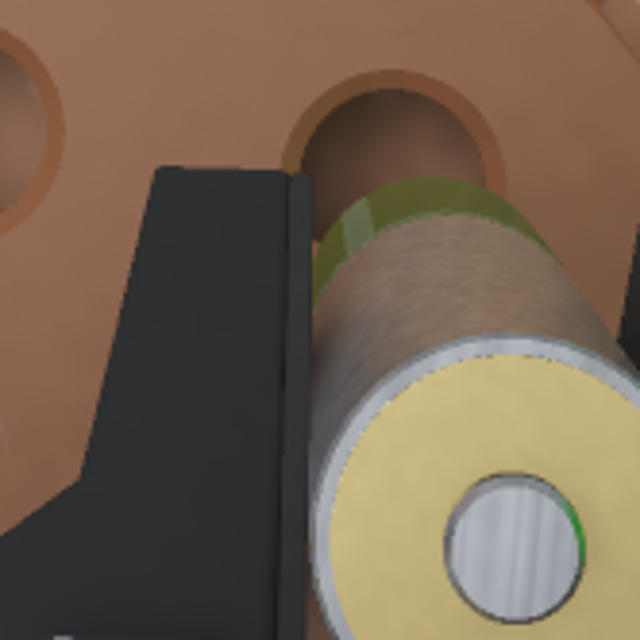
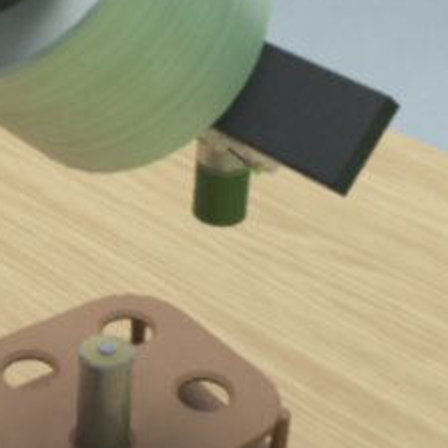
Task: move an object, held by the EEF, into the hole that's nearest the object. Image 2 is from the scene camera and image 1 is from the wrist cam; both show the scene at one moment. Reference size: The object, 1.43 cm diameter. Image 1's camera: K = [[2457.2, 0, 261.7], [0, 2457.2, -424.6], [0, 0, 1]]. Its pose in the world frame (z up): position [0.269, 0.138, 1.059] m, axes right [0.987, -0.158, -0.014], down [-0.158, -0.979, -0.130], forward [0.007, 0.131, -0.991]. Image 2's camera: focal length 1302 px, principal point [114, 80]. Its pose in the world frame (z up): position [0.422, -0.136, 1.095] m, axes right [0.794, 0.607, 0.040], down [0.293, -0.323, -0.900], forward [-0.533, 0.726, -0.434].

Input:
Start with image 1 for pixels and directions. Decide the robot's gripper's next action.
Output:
It's lined up and straight, so push it straight in.
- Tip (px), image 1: [433, 307]
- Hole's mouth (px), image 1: [392, 185]
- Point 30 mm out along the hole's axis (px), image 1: [410, 238]
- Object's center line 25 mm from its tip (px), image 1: [463, 399]
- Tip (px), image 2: [219, 213]
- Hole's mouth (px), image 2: [203, 390]
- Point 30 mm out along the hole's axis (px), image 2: [211, 301]
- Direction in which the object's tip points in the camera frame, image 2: [-0.04, 0.90, 0.44]
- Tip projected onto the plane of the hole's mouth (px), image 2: [203, 390]
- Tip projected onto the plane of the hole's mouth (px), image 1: [392, 186]
